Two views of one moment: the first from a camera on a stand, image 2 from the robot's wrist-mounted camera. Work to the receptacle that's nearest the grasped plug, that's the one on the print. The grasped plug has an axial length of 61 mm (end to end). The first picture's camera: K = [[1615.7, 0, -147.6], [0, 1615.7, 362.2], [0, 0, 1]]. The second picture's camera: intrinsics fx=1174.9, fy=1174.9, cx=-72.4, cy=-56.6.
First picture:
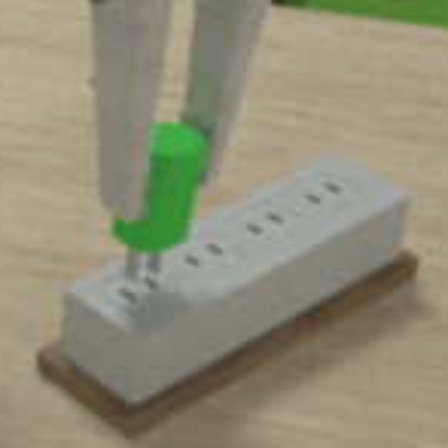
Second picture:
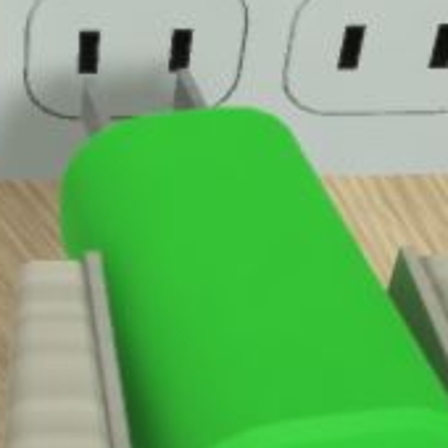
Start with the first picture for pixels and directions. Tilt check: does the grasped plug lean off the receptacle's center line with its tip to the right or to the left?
Left
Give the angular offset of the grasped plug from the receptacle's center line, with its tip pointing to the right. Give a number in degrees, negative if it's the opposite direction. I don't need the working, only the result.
-4.7
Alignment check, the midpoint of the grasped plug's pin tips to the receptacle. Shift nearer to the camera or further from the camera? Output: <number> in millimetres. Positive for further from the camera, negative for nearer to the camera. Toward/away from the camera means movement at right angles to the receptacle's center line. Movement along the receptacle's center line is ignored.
+1.5
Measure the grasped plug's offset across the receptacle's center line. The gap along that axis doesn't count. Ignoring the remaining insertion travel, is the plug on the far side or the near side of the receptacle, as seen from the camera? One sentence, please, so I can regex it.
It is on the near side.
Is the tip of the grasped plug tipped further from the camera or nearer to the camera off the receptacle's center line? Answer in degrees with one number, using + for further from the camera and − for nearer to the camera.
-5.6
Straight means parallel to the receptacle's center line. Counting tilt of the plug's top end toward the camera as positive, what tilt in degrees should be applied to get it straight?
5.6°
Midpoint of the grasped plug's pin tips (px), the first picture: (140, 276)
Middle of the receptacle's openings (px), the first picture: (139, 288)
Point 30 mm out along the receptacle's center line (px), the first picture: (145, 226)
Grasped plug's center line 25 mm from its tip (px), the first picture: (151, 221)
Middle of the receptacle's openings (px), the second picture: (134, 51)
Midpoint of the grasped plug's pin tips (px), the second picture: (133, 90)
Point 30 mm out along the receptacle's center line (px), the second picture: (172, 207)
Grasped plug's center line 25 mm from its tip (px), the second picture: (192, 225)
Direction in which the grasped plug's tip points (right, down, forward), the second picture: [-0.13, -0.52, 0.84]
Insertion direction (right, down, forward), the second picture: [0.00, -0.53, 0.85]
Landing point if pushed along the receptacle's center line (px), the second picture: (125, 57)
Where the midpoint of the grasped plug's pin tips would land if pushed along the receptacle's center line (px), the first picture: (138, 290)
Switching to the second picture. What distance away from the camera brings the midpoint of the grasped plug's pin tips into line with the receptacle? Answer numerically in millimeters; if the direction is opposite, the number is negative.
-0.7
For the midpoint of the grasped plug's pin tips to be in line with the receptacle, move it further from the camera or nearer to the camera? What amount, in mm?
0.7 mm nearer
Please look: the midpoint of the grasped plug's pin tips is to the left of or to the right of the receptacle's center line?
Left
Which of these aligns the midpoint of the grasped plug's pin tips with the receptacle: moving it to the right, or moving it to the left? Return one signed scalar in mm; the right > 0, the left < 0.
+1.4
